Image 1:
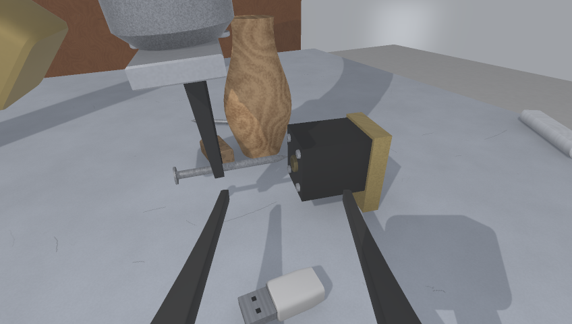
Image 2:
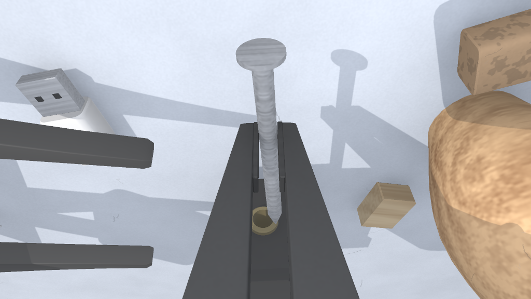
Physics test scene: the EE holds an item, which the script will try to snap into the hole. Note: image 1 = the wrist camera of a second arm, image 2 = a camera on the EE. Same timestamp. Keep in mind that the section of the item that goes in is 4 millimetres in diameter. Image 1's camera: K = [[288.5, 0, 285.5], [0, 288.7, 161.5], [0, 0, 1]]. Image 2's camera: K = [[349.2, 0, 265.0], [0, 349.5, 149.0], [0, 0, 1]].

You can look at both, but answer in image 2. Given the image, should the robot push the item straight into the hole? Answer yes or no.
No. Swing the item's back end 3° right, pivoting on its tip. Shift the item 4 mm left and 3 mm to the far side. Then slide it straight in.
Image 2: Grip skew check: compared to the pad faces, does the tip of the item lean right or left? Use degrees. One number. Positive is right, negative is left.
3
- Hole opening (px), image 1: x=292, y=163
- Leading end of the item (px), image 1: x=287, y=156
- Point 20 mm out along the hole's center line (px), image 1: x=254, y=169
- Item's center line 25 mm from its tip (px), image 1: x=240, y=164
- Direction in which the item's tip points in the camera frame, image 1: [0.96, -0.17, 0.24]
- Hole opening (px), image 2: x=263, y=218
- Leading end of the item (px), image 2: x=275, y=222
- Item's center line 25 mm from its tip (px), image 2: x=271, y=169
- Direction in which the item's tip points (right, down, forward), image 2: [0.07, 0.67, 0.74]
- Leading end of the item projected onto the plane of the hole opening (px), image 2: x=275, y=226
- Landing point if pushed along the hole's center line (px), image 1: x=290, y=156
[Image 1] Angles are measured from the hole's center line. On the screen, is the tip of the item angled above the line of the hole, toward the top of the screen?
Yes
